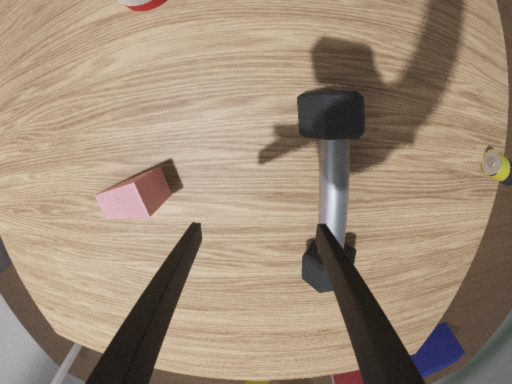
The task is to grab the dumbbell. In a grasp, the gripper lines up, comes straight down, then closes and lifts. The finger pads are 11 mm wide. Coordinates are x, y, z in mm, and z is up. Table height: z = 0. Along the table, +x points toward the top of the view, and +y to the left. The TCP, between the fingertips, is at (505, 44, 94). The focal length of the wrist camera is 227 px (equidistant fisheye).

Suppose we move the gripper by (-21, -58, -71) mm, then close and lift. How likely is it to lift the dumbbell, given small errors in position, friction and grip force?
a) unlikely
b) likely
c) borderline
c

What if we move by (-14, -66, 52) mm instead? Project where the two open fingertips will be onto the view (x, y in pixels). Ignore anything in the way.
(372, 337) and (469, 306)

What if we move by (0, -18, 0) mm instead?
(240, 231) and (351, 230)

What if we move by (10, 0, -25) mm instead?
(210, 192) and (308, 193)

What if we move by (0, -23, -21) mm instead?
(252, 212) and (346, 212)

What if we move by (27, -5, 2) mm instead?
(205, 177) and (333, 178)

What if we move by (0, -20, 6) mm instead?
(243, 238) and (359, 236)

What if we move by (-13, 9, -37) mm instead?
(203, 219) and (287, 220)

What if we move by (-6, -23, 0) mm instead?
(249, 243) and (356, 241)
